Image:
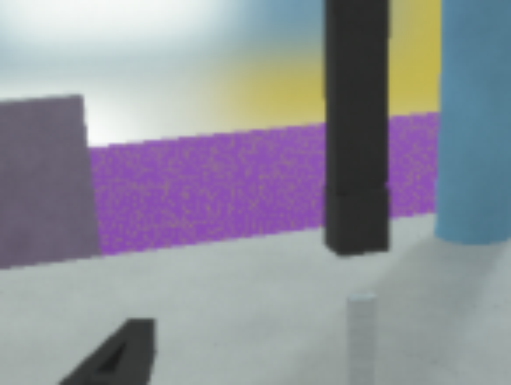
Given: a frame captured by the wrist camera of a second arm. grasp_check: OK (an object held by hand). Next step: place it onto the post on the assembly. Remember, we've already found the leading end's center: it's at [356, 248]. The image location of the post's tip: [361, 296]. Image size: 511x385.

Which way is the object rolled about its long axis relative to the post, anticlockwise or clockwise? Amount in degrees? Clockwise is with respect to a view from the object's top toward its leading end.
Unclear from this view: somewhere between 17° clockwise and 13° anticlockwise. I'd look again from closer, or from another side.

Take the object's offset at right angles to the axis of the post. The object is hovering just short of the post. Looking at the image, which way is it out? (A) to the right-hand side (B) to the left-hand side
B

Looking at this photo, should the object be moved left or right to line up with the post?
It should be moved right.

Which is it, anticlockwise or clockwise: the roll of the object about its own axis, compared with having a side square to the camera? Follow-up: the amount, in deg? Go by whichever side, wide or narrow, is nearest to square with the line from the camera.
Can't tell exactly from this view: probably between 5° clockwise and 25° anticlockwise. A closer look or another angle would help.

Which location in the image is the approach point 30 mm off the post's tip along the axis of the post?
[363, 139]

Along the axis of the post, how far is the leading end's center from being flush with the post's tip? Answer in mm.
9 mm

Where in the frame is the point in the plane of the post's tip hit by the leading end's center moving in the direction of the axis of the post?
[356, 294]
